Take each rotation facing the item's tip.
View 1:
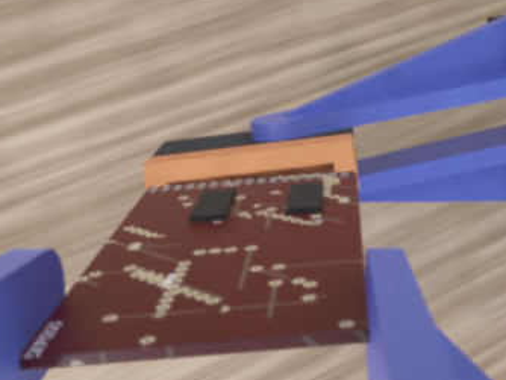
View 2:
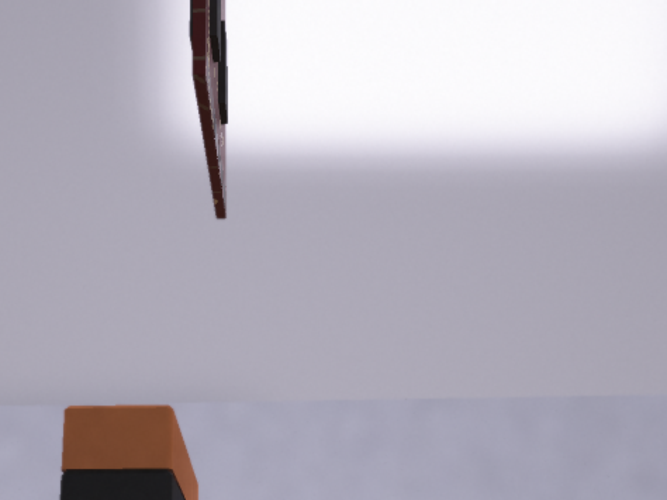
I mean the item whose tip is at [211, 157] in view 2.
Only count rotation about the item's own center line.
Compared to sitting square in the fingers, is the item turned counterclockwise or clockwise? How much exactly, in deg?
5° clockwise

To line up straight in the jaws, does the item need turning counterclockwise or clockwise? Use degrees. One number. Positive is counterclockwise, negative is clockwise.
5
